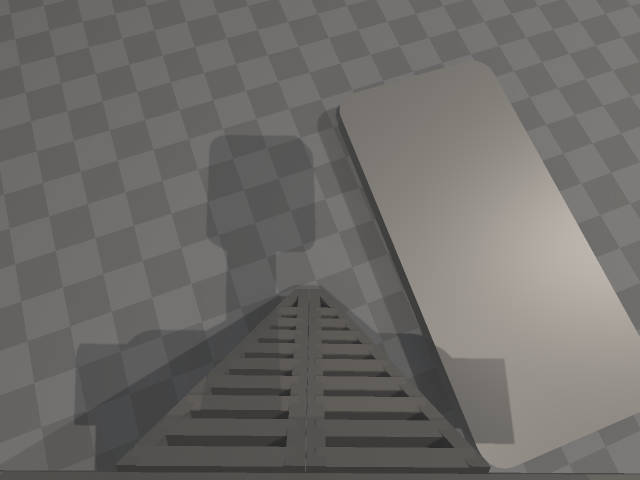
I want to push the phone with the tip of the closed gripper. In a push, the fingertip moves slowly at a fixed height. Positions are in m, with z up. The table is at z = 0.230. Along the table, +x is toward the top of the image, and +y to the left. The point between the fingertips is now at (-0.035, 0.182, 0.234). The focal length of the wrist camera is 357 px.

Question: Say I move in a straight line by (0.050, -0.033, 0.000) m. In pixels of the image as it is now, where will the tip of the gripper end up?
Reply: (396, 167)

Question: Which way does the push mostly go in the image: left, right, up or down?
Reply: up

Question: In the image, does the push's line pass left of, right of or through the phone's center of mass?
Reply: Left of it

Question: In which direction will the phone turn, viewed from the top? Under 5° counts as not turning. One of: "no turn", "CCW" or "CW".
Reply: CW
